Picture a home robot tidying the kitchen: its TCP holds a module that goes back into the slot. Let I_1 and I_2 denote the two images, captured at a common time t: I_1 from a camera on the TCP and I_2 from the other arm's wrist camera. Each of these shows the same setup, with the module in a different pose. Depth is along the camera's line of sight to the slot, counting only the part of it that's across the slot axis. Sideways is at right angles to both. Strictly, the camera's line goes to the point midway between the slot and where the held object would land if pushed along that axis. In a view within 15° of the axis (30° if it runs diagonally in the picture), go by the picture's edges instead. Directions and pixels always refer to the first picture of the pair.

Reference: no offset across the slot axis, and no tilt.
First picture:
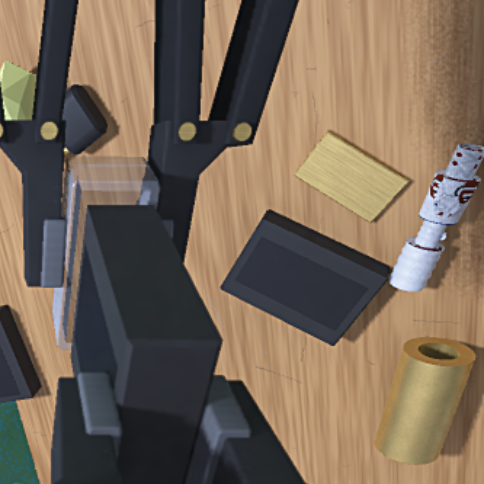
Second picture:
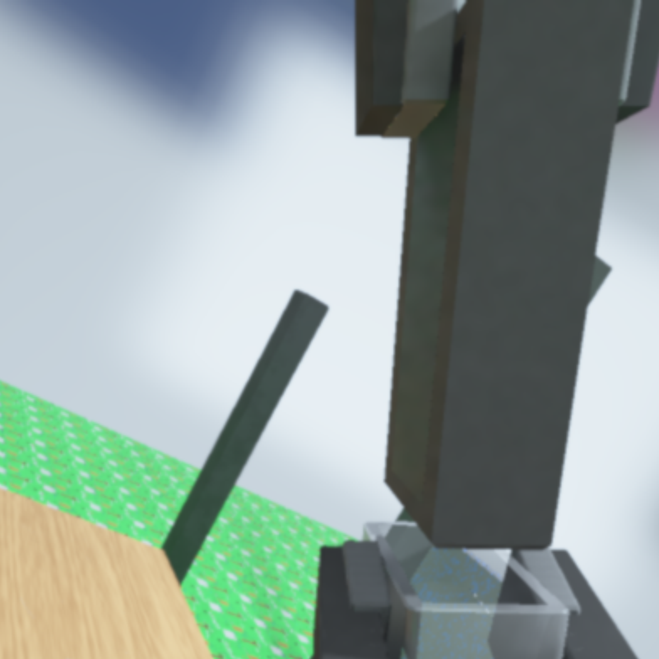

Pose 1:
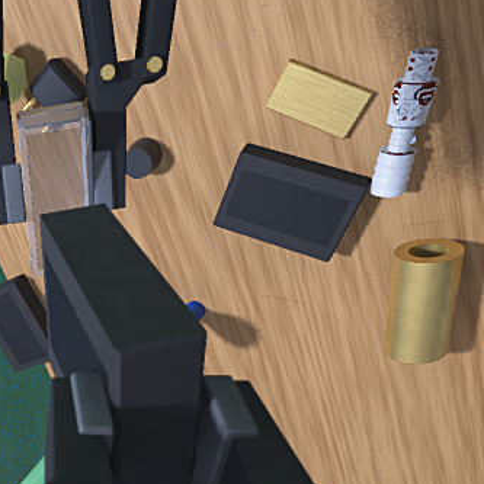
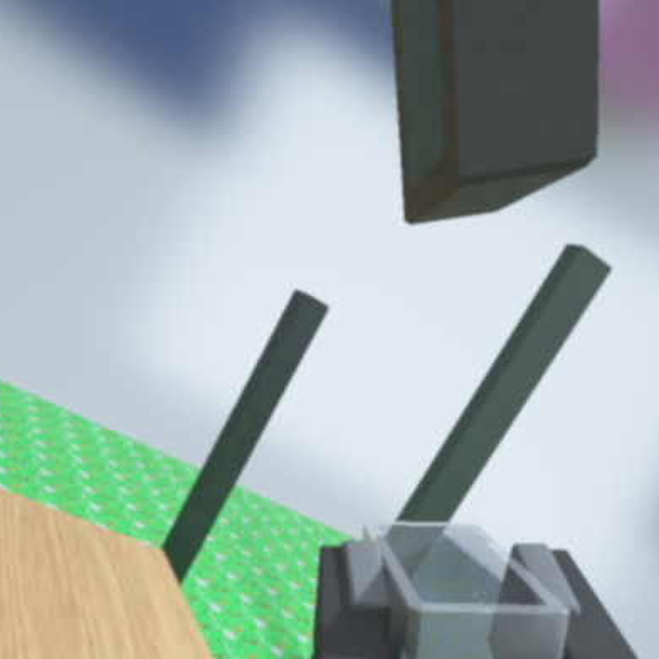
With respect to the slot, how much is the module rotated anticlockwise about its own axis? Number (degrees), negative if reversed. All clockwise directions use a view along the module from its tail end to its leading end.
-1

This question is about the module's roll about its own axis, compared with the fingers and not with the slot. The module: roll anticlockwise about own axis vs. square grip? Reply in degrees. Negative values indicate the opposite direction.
8

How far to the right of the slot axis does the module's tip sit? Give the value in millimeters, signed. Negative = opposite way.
-0.9

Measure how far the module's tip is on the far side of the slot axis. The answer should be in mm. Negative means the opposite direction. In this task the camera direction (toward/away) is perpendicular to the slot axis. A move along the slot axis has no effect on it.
3.7

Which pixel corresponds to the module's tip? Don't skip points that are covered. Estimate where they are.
(74, 287)

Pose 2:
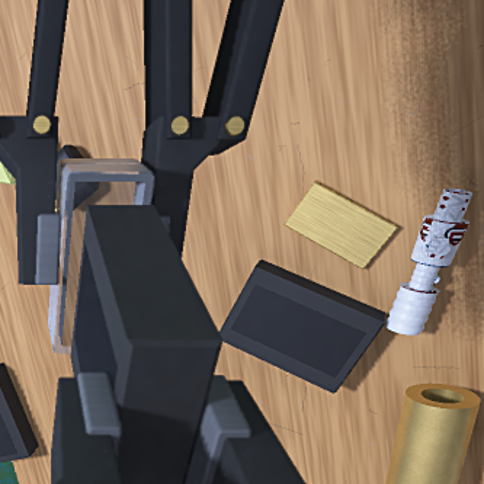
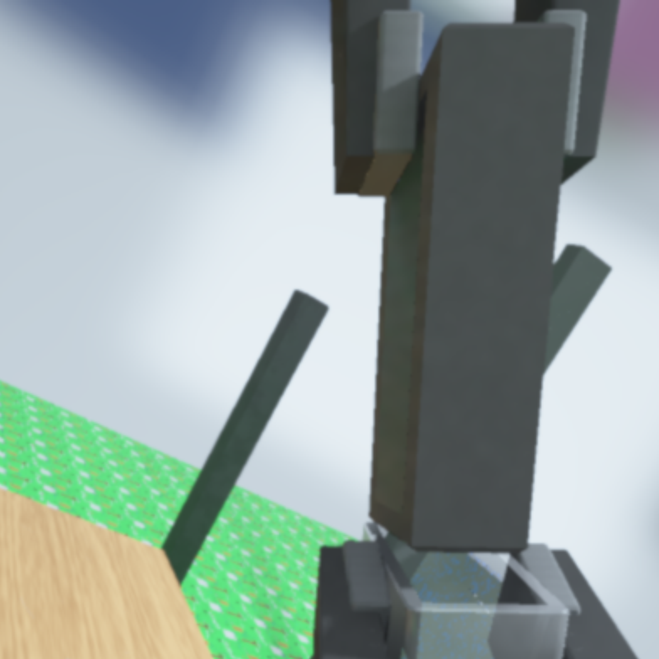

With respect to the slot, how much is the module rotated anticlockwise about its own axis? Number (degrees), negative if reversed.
0

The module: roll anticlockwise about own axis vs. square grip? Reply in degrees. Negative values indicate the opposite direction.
0

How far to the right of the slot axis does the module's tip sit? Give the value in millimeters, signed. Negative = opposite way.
0.1

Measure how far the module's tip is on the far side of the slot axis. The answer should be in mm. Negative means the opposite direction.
4.1

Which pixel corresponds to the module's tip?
(108, 284)

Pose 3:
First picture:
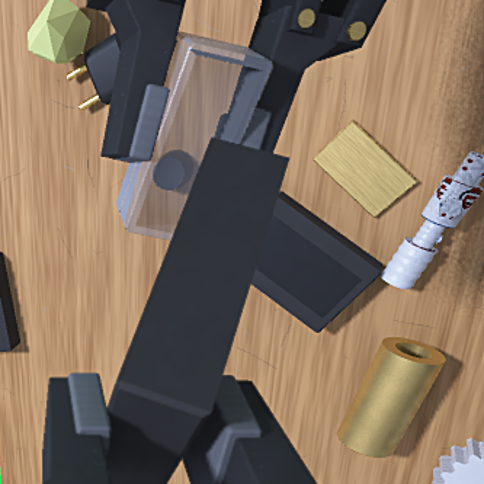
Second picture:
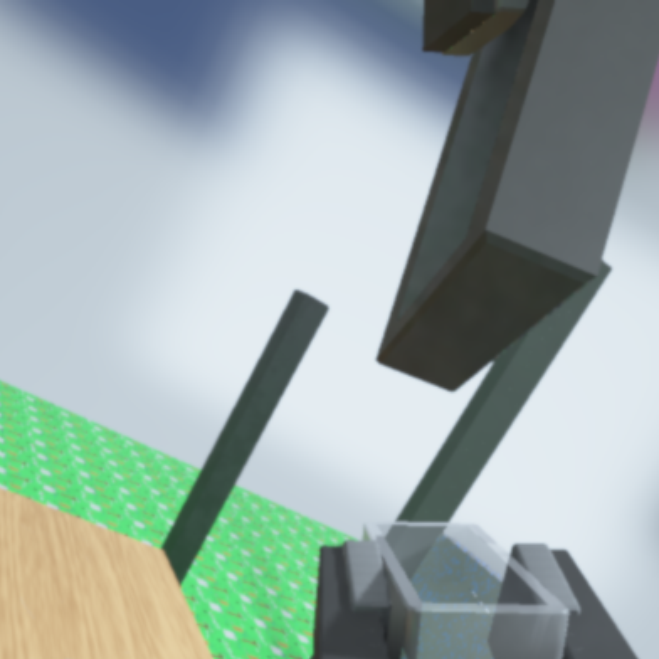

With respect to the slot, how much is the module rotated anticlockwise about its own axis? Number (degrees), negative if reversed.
6

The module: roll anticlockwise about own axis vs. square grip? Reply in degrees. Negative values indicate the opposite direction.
0

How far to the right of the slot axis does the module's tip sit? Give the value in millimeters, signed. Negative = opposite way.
-1.6

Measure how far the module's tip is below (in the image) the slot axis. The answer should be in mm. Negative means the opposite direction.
6.1

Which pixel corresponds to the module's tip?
(218, 221)

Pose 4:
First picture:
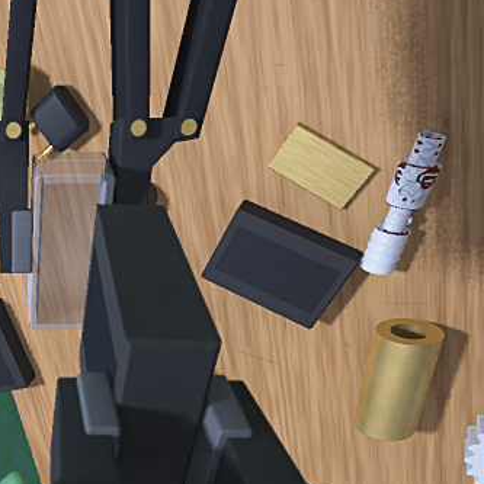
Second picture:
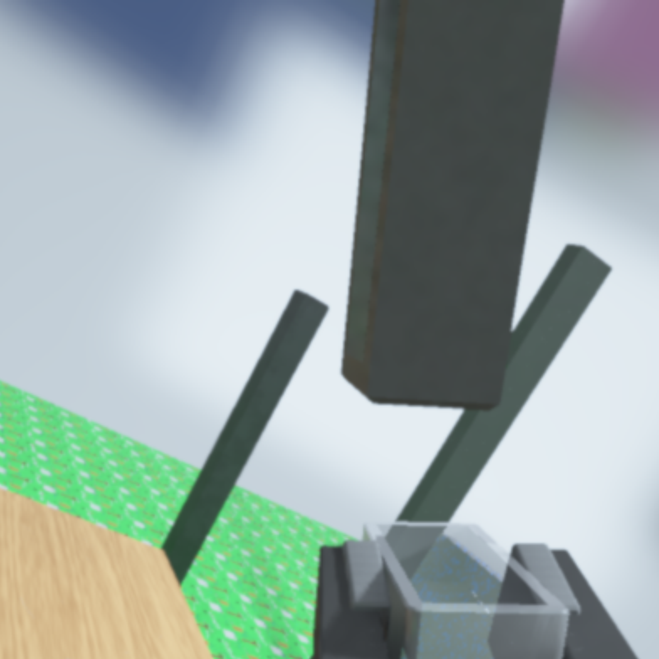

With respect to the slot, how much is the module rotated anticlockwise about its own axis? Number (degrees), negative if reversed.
-1

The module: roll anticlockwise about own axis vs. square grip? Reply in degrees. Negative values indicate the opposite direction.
0

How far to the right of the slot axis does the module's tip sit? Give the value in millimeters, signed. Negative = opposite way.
11.9

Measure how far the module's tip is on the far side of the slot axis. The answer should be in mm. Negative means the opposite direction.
-1.0

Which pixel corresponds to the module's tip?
(117, 284)
